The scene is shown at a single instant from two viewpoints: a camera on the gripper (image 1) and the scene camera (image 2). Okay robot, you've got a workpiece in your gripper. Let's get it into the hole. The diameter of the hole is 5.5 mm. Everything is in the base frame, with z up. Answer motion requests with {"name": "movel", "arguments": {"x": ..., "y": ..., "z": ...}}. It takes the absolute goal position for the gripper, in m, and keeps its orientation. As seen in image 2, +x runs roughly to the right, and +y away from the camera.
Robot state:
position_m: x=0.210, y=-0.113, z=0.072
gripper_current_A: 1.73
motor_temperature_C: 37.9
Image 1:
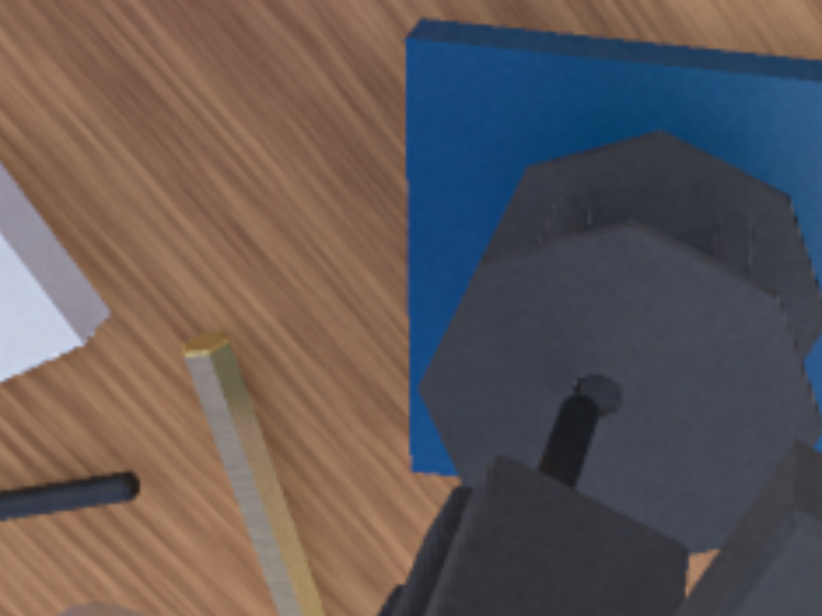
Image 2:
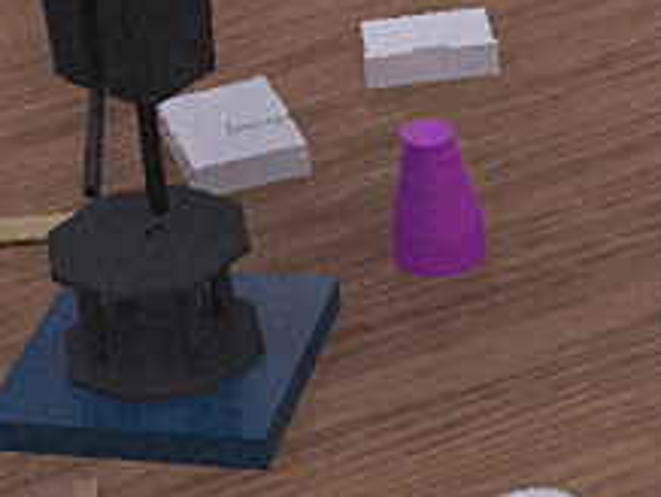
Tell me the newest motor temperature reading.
37.9 C
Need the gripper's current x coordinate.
0.210 m
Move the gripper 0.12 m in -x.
{"name": "movel", "arguments": {"x": 0.090, "y": -0.113, "z": 0.072}}
